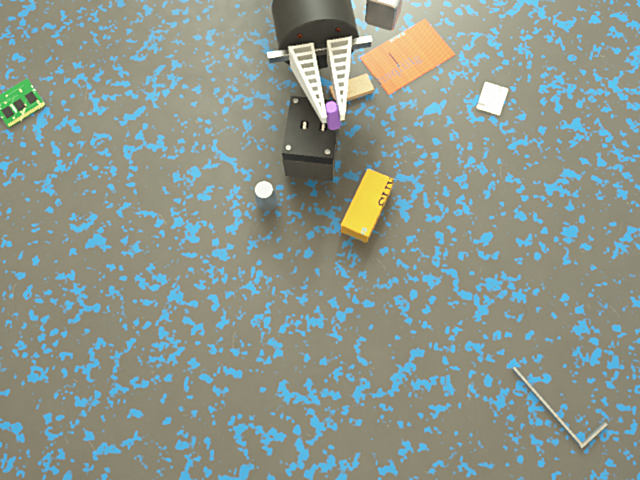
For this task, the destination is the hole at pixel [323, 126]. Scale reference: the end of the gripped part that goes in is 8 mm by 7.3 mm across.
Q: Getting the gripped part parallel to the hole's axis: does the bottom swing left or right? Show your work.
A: Bottom at x=335, y=129
30 mm back along its center line: x=332, y=113
If it were straight, that would be at x=335, y=113
The difference has a component of 3.0 px left
At about 1.14 px/mm, that's 3.0 / 1.14 = 2.6 mm
Its back end leans asin(2.6 / 30) = 5° that way, so its bottom points right
=> Left
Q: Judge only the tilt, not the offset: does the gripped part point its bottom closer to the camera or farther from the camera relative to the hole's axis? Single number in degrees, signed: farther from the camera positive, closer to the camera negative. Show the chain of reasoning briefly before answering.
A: If it were straight, the gripped part would be seen about 27° from end-on
It's seen about 28° from end-on
Its back end leans 28 - 27 = 1° farther from the camera, so its bottom points closer to the camera
=> -1
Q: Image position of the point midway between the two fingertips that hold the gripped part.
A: x=333, y=118
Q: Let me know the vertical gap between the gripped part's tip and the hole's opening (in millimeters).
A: 1.7 mm
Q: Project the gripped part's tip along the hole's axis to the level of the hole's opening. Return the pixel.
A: x=335, y=130
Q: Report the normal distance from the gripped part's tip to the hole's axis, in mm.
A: 11.6 mm
